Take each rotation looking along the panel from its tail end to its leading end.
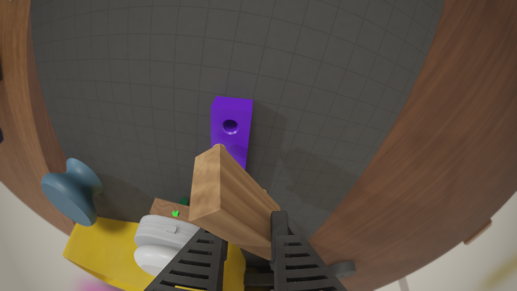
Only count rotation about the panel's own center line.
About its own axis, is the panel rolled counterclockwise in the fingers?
yes
